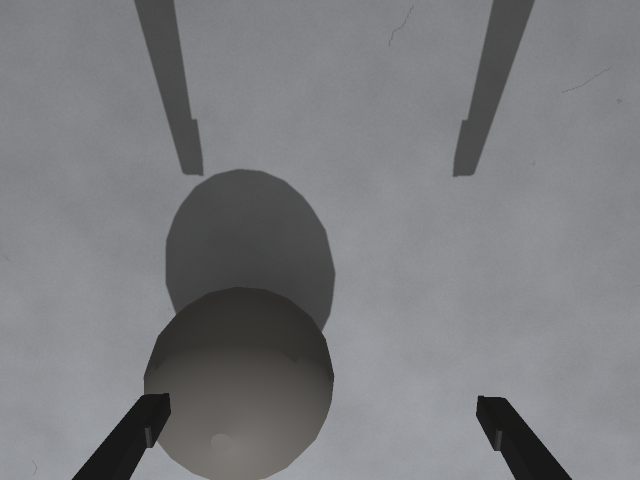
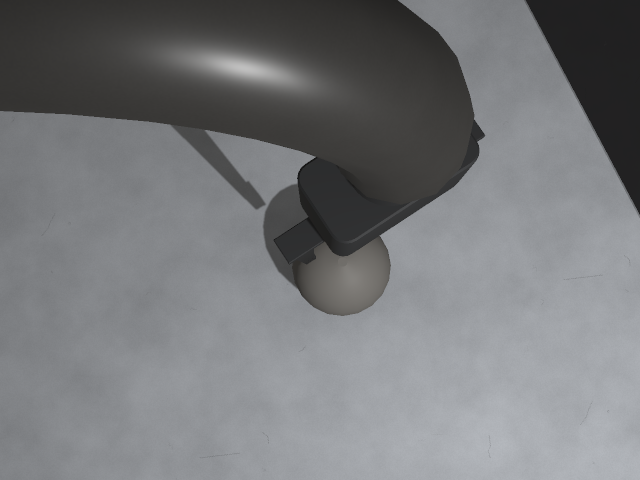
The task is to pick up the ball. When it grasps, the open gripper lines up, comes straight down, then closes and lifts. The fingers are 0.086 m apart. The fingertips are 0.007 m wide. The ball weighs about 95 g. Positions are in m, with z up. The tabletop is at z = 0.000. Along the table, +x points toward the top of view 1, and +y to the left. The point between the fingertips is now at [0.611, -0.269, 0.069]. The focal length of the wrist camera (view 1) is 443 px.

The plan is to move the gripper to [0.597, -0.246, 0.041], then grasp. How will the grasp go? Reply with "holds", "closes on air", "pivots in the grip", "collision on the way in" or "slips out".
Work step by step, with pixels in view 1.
Open fingertips: [133, 390] and [379, 392]
Their height above the table: 0.041 m
Way in: clear.
The fingers overlap it by 0.026 m from their tips.
Width at the pads: 0.064 m
Once gripped, the pads press on it about 10° from head-on.
Weight: about 95 g
Center of mass: [242, 378], 0.000 m horizontally from the middle of where it's gripped
The pads can hold that.
Answer: holds
